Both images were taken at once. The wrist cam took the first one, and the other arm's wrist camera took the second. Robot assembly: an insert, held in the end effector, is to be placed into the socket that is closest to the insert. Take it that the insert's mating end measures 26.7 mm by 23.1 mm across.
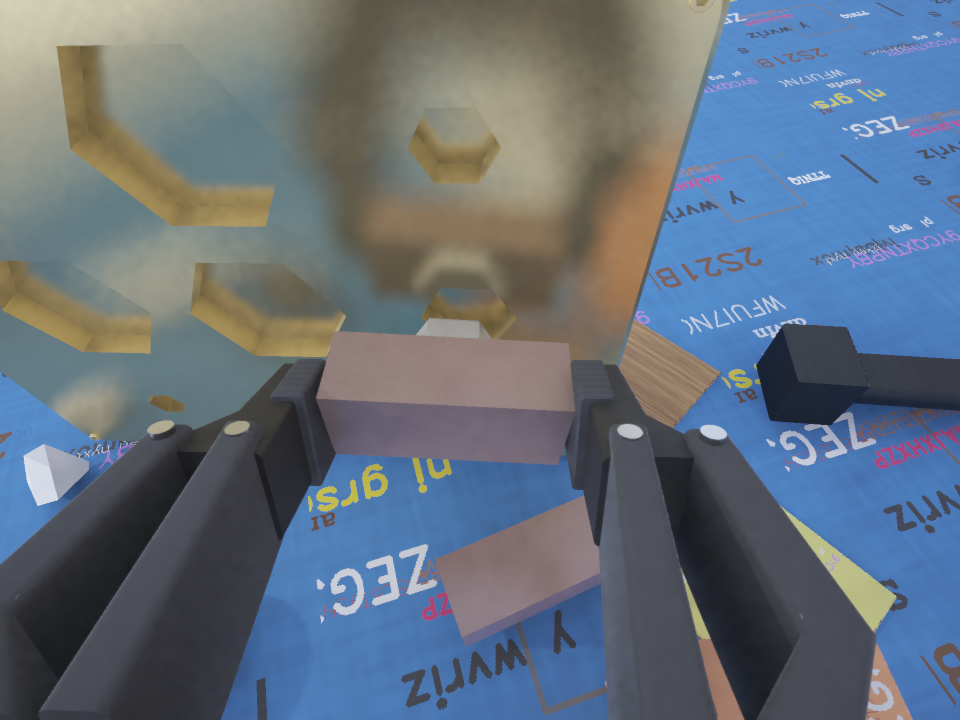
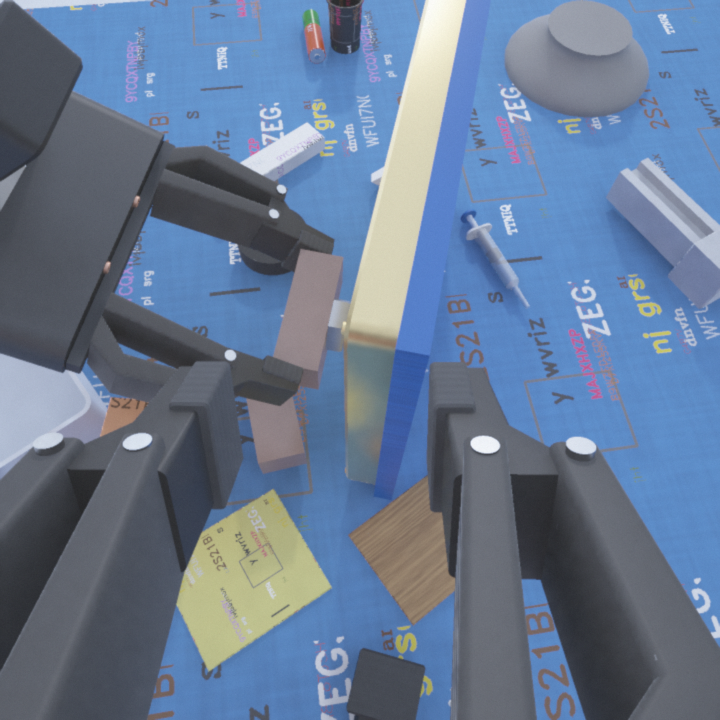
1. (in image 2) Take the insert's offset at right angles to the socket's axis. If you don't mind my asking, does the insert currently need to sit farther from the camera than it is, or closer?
closer

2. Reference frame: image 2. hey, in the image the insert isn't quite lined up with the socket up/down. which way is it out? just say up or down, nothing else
up

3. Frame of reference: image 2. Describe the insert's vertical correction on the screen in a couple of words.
Move it down

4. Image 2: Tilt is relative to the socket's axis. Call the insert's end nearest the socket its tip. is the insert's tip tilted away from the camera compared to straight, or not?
yes
